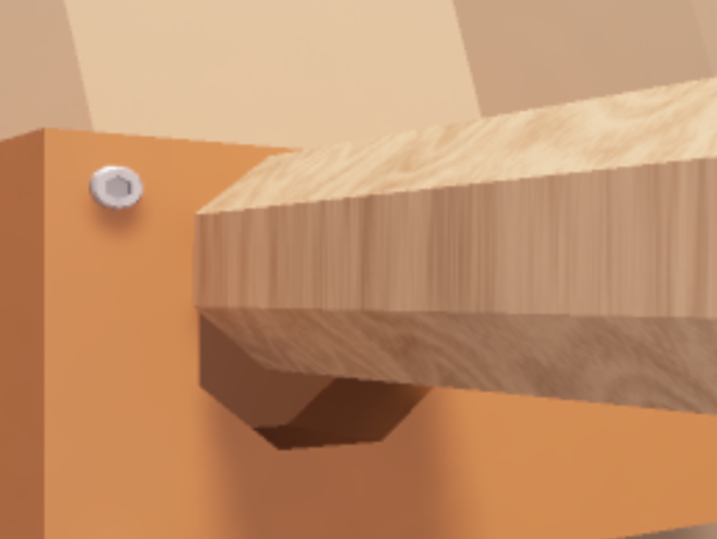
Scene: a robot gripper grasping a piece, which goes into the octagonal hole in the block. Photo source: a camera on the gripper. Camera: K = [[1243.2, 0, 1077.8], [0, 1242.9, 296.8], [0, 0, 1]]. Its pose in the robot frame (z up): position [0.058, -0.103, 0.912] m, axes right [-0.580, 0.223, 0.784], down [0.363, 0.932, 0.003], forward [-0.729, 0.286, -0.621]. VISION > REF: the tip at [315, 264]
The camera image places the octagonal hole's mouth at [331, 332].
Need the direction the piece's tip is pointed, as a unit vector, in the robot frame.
[0.00, 0.00, -1.00]

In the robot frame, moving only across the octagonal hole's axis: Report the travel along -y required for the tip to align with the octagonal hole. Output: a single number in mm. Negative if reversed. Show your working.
Move toward the bottom of the picture ≈ 7.7 mm, along [0.37, 0.93, 0.00]
Move to the far side ≈ 1.8 mm, along [-0.93, 0.37, 0.00]
y: 7.7 × 0.93 + 1.8 × 0.37 = 7.8 mm
Answer: -7.8

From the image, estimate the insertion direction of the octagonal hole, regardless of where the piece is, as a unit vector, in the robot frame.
[0.00, 0.00, -1.00]

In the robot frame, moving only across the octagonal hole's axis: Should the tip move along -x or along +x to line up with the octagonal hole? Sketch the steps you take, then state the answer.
Move toward the bottom of the picture ≈ 7.7 mm, along [0.37, 0.93, 0.00]
Move to the far side ≈ 1.8 mm, along [-0.93, 0.37, 0.00]
x: 7.7 × 0.37 + 1.8 × -0.93 = 1.2 mm
Answer: +x
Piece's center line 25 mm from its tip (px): [417, 260]
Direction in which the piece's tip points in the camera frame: [-0.78, 0.00, 0.62]

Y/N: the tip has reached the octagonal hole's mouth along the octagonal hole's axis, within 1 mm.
Yes
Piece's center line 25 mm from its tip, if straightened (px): [417, 260]
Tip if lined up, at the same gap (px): [332, 332]
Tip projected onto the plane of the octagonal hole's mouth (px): [314, 264]
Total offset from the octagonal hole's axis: 7.9 mm
